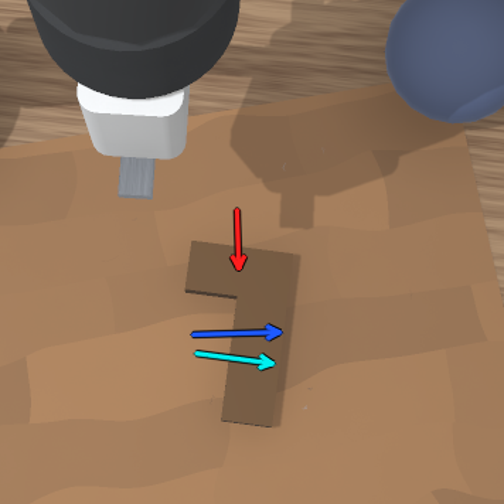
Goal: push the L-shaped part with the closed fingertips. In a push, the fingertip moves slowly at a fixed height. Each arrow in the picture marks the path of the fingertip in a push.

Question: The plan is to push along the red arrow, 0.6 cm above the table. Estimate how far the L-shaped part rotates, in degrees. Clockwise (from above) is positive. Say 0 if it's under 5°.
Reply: 0
